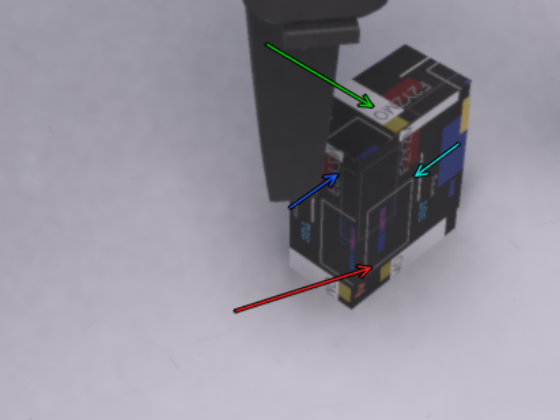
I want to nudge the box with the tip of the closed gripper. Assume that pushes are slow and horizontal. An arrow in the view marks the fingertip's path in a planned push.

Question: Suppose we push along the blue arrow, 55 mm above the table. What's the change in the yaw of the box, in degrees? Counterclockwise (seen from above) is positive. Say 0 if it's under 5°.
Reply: 0
